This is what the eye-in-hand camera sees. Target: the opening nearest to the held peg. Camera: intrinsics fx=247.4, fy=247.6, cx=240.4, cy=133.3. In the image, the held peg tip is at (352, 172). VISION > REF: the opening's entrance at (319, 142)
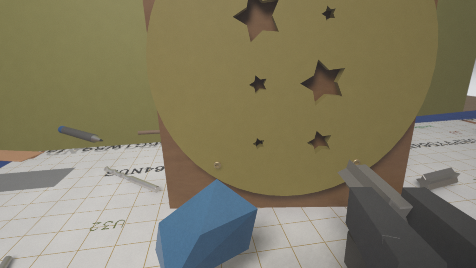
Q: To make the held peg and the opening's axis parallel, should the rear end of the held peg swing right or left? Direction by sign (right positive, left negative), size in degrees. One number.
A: +1
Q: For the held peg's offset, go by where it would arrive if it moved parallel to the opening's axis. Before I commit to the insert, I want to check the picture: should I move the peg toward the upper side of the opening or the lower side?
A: Move it toward the lower side in the picture.
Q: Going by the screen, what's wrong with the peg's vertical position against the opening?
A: It's high
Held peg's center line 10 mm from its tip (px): (363, 184)
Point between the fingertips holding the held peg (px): (384, 205)
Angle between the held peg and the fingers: 0°
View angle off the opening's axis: 25°
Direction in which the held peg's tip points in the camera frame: [0.04, -0.27, 0.96]
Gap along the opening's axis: 40.6 mm
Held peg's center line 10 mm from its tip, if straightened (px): (363, 184)
